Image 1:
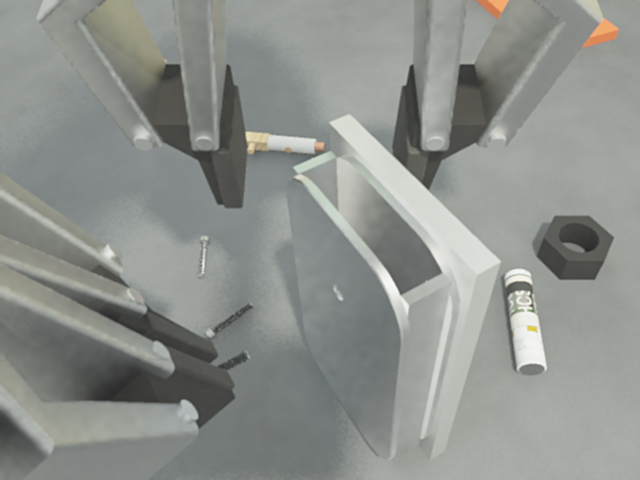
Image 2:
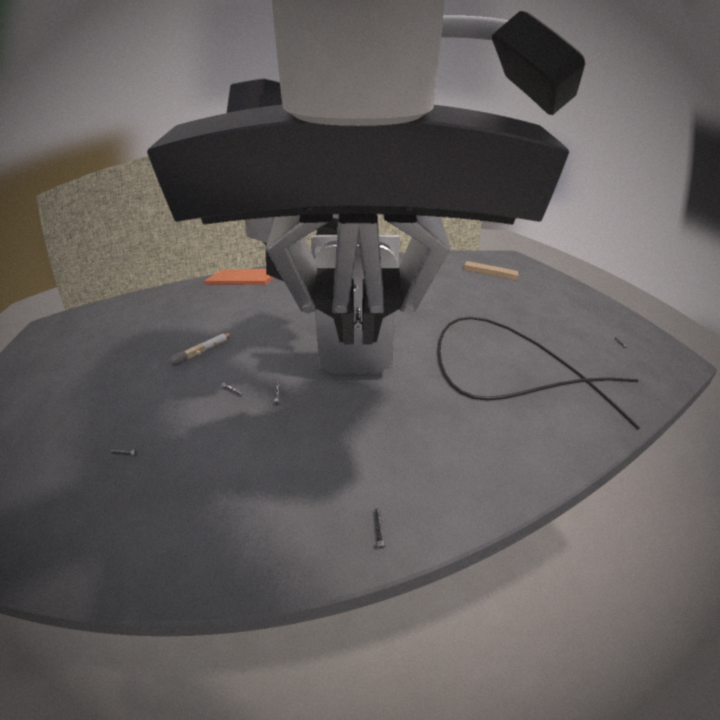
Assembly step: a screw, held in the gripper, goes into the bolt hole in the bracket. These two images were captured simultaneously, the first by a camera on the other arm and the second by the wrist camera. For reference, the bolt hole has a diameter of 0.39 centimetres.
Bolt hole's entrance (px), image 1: [337, 292]
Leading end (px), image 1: [247, 355]
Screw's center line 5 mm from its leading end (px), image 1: [230, 364]
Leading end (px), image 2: [358, 308]
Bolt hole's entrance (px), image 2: [354, 287]
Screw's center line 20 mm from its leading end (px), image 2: [358, 324]
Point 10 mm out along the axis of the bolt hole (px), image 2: [353, 292]
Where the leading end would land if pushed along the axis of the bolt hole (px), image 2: [358, 291]
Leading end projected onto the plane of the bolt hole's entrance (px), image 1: [343, 305]

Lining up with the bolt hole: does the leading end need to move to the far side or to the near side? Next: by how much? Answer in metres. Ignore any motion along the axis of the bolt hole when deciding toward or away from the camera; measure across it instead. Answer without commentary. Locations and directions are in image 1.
Near side, 0.0010 m

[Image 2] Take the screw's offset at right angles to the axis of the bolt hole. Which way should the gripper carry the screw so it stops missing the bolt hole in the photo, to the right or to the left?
It should carry it to the left.

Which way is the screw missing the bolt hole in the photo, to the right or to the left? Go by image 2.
It's missing it to the right.
